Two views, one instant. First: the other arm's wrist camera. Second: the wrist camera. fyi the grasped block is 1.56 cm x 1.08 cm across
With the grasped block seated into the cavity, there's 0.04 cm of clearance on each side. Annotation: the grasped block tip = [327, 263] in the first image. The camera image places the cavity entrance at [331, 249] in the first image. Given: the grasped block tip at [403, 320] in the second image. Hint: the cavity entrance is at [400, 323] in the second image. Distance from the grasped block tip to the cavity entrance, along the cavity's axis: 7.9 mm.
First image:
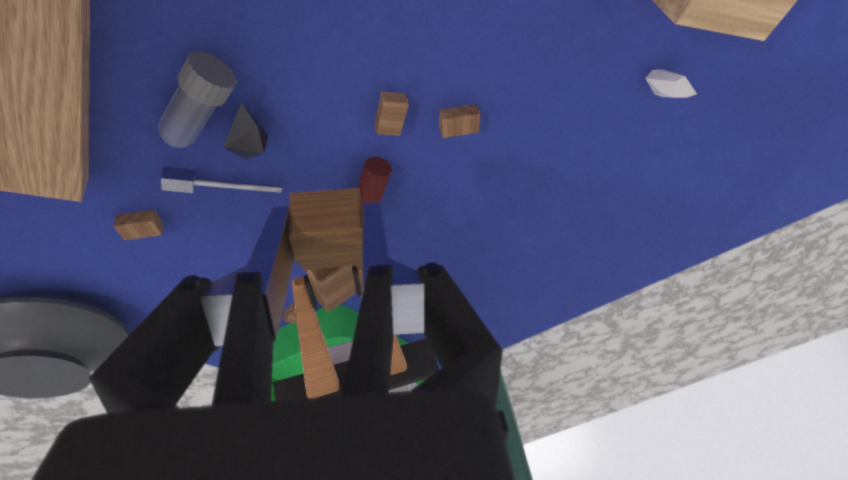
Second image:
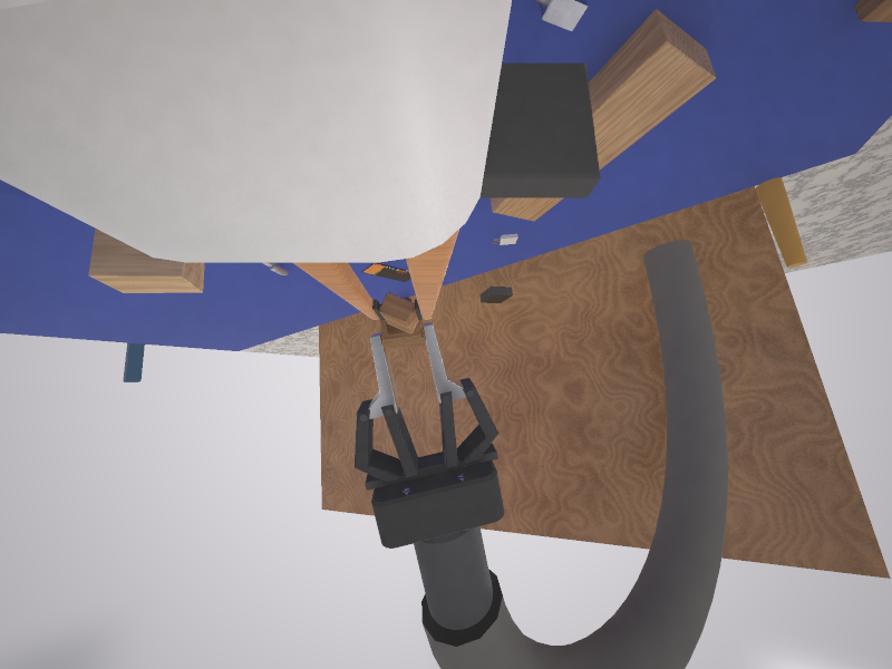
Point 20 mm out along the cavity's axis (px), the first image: [336, 276]
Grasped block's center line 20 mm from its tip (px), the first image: [334, 289]
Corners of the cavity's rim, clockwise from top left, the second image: [385, 315], [413, 311], [415, 330], [387, 334]
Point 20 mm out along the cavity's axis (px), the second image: [396, 312]
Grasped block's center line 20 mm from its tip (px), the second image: [398, 309]
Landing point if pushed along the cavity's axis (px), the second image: [404, 324]
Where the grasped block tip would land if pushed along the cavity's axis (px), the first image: [326, 252]
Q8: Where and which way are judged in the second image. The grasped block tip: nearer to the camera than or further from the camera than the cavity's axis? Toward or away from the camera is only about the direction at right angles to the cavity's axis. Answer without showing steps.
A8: Nearer
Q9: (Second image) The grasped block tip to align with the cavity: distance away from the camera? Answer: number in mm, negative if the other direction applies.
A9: 1.6
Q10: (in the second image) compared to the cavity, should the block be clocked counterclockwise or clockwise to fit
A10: counterclockwise
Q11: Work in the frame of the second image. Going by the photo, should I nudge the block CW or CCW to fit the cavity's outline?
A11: Nudge it 33° CCW.
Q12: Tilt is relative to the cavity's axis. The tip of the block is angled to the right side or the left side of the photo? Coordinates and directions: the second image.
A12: It is angled to the right side.
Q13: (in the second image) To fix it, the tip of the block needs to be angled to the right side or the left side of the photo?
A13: It needs to be angled to the left side.
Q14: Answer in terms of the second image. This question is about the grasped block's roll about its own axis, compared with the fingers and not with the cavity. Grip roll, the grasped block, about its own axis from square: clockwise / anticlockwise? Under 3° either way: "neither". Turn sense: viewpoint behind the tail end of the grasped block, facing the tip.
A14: Clockwise
